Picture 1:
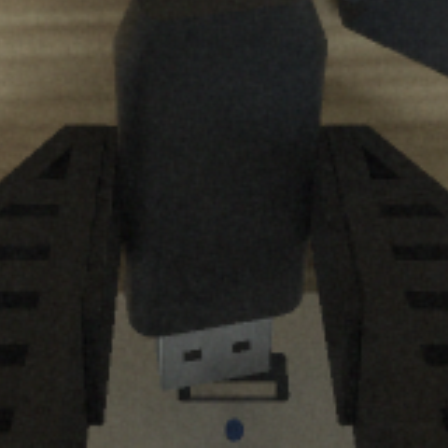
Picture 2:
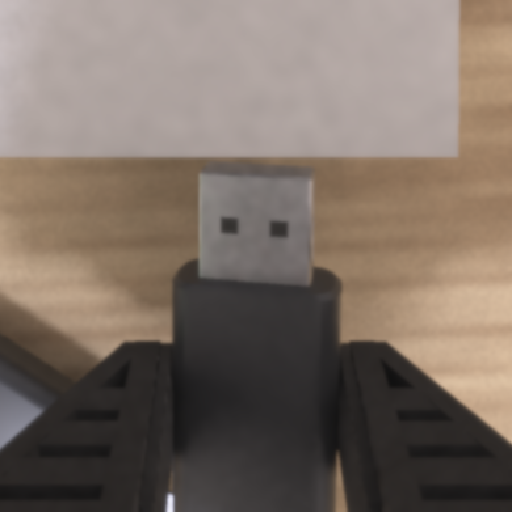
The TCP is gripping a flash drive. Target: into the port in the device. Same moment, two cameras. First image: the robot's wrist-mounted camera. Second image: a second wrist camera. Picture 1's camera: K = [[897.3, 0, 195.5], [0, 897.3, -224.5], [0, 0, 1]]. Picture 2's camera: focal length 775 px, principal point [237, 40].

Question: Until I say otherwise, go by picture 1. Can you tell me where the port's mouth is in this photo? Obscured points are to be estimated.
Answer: [232, 376]
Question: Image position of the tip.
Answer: [212, 361]
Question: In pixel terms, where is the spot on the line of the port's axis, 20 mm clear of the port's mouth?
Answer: [237, 282]
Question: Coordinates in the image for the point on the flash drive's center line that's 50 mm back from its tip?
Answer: [221, 12]
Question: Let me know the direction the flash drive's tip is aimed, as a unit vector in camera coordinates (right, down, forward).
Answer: [-0.01, 0.89, 0.46]
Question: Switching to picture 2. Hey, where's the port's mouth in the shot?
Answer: [236, 139]
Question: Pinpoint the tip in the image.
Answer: [257, 169]
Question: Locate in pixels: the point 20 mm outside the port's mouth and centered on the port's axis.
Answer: [236, 323]
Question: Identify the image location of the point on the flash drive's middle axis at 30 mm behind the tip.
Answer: [255, 427]
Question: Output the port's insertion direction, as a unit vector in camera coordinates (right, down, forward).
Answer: [0.00, -1.00, -0.02]
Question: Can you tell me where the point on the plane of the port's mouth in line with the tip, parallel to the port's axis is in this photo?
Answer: [257, 139]
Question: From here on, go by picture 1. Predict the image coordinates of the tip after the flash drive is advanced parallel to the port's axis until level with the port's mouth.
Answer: [212, 375]
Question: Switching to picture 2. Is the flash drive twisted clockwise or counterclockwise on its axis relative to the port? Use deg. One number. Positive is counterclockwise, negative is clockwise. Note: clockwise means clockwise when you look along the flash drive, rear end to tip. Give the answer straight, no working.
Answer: 10
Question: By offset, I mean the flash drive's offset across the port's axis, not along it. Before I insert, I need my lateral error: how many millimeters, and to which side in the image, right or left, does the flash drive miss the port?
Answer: 2 mm, right
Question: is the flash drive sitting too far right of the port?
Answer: yes
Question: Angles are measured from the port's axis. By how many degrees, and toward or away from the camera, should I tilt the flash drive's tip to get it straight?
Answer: 6 degrees, away from the camera.
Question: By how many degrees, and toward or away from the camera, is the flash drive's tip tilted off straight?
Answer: 6 degrees, toward the camera.
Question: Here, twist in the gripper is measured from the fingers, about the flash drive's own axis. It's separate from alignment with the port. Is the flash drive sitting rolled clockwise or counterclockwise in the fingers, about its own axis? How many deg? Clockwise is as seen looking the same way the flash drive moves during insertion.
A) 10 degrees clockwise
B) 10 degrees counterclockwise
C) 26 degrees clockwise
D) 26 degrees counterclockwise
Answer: B
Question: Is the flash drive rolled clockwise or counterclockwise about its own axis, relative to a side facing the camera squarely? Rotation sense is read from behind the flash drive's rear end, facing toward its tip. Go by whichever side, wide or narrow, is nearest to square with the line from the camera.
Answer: Counterclockwise
